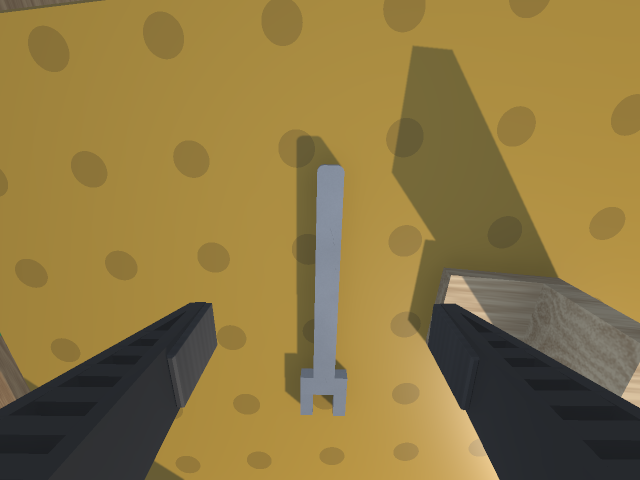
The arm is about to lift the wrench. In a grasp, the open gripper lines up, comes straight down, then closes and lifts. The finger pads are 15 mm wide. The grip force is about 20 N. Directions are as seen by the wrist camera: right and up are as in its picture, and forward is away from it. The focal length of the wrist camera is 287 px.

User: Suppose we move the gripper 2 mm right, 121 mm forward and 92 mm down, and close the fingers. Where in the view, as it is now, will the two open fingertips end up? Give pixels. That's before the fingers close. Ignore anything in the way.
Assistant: [279, 402] and [368, 403]

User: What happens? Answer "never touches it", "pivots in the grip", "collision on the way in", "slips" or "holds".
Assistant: holds

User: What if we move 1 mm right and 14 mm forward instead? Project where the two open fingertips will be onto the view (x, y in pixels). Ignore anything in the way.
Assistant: [232, 312] and [417, 313]

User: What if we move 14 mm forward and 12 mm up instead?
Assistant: [229, 277] and [414, 278]

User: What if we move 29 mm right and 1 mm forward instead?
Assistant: [314, 322] and [526, 323]

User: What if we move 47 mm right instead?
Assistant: [372, 324] and [589, 325]

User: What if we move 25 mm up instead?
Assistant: [215, 240] and [430, 241]

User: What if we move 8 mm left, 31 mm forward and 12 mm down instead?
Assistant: [222, 330] and [379, 331]

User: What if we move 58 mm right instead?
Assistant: [408, 323] and [624, 325]
